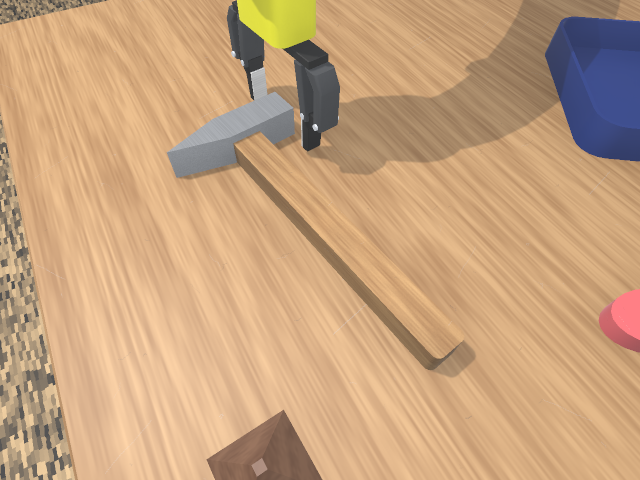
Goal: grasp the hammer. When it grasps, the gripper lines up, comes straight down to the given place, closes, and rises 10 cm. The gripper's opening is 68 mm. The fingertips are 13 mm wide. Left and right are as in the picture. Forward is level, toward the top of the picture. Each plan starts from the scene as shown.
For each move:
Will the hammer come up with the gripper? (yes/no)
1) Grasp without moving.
yes
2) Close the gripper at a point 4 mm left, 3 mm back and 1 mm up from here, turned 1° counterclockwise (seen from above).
yes
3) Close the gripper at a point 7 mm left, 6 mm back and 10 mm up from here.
yes
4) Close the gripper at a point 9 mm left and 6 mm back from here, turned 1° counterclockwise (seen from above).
yes
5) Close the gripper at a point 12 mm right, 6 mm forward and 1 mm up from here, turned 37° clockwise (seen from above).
no
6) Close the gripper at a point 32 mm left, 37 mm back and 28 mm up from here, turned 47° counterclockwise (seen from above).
no
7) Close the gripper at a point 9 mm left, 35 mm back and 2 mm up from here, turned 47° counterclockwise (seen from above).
no
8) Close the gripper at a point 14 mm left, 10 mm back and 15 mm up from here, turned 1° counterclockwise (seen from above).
yes
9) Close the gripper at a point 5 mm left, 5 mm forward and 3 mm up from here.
yes
